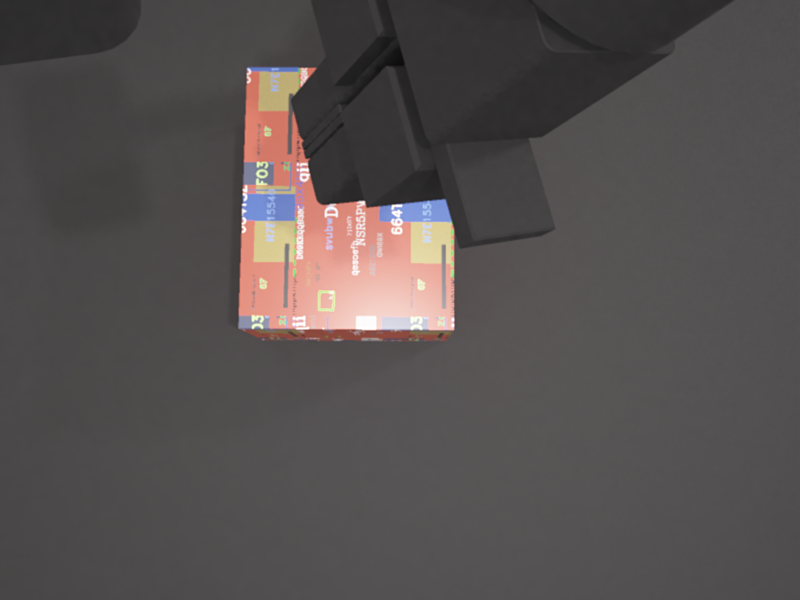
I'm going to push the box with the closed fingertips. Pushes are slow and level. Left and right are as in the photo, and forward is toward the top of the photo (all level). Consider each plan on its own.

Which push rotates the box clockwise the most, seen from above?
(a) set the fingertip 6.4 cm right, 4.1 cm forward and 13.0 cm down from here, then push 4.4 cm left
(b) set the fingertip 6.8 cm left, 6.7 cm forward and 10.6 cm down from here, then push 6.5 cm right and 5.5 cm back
(b)
